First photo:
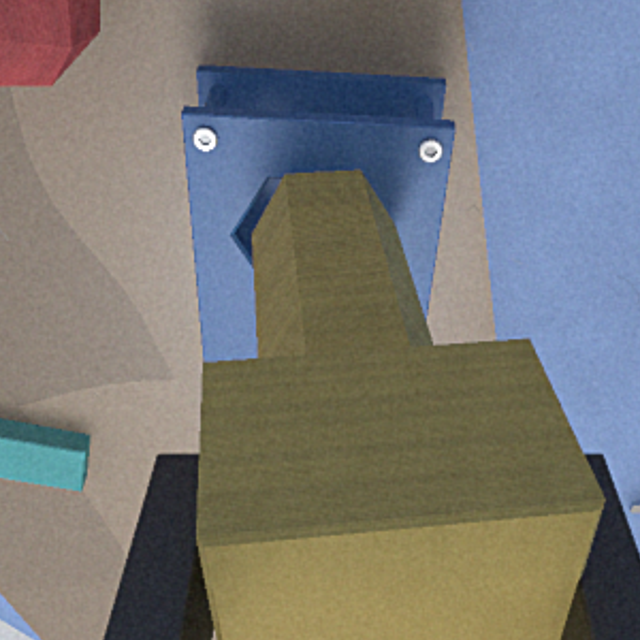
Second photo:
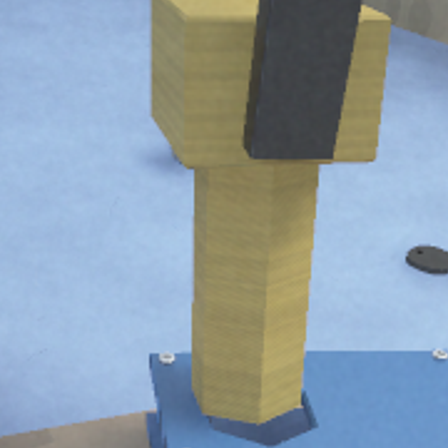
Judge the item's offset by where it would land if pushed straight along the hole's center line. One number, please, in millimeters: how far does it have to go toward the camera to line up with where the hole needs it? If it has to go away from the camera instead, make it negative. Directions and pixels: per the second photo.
+3.3 mm

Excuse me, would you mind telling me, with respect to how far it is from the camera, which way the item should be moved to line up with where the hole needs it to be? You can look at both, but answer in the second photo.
Nearer the camera

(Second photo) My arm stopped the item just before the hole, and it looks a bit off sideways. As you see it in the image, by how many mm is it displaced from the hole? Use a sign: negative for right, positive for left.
+5.4 mm

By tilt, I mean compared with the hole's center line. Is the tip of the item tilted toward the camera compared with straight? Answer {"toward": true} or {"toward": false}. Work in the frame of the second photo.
{"toward": true}

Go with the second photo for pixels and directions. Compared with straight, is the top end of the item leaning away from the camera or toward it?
Away

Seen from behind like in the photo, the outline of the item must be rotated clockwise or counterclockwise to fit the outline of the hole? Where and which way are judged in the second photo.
clockwise

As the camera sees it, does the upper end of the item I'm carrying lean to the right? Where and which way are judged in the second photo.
No
